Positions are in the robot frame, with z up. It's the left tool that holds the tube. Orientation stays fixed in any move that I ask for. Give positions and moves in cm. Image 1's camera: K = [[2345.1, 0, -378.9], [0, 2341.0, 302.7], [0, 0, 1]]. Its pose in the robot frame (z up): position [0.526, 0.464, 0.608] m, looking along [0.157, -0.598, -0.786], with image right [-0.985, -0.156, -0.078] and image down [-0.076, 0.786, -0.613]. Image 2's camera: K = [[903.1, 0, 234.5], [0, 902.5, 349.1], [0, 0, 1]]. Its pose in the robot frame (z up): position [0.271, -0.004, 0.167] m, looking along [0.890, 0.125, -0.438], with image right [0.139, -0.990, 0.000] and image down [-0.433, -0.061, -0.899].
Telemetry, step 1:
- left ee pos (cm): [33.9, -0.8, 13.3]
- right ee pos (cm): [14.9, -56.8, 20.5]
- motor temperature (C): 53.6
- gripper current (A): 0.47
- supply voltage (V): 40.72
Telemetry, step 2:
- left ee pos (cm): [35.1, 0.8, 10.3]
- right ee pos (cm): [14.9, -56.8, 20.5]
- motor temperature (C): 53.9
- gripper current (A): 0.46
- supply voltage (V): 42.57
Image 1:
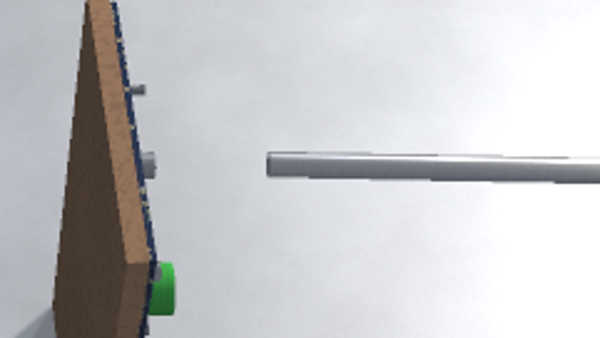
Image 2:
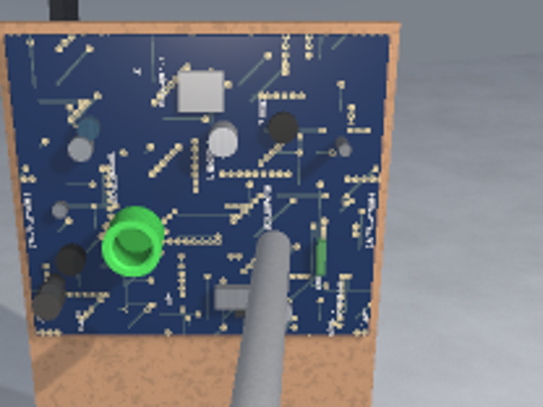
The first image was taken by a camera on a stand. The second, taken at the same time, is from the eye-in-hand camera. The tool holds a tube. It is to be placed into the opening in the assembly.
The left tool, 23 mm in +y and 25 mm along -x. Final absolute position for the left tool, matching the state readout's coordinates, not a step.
[32.6, 3.1, 10.3]
